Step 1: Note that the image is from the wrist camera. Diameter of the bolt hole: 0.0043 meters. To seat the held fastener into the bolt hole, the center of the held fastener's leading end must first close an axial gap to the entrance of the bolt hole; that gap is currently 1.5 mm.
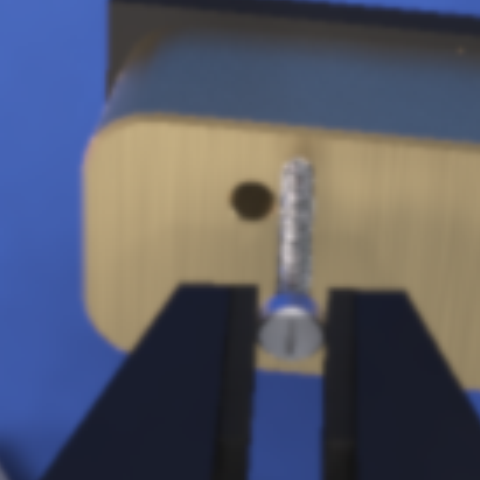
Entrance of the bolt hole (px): x=252, y=202
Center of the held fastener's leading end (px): x=298, y=170
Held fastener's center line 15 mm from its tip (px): x=293, y=277
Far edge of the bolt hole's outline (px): x=248, y=221
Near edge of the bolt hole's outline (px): x=256, y=183
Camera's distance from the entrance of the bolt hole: 16.6 cm
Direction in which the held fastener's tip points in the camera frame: [-0.03, -0.56, 0.83]
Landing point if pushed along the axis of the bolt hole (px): x=300, y=162
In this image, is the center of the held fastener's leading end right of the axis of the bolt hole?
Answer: Yes
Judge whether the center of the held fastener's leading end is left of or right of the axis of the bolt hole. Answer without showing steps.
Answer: Right
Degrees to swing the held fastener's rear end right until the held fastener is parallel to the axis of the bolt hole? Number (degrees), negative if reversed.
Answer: -5.7
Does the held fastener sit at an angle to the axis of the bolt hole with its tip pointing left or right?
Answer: Left
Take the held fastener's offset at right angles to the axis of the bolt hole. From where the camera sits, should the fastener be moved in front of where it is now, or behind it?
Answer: behind
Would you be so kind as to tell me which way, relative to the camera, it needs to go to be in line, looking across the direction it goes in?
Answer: Away from the camera
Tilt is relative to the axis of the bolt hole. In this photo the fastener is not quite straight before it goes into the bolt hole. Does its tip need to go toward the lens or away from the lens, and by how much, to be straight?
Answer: Away from the lens, 6.5°
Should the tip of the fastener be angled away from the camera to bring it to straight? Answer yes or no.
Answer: yes
